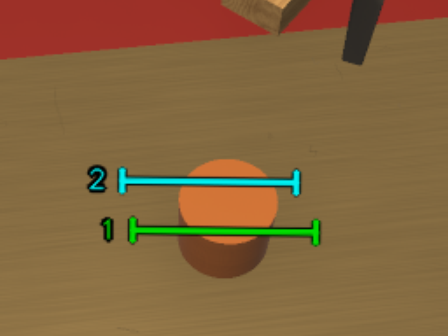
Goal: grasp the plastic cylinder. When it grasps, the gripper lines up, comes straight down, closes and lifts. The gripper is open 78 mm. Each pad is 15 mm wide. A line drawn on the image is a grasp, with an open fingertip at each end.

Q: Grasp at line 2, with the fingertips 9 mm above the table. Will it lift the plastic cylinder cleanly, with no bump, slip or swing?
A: No.
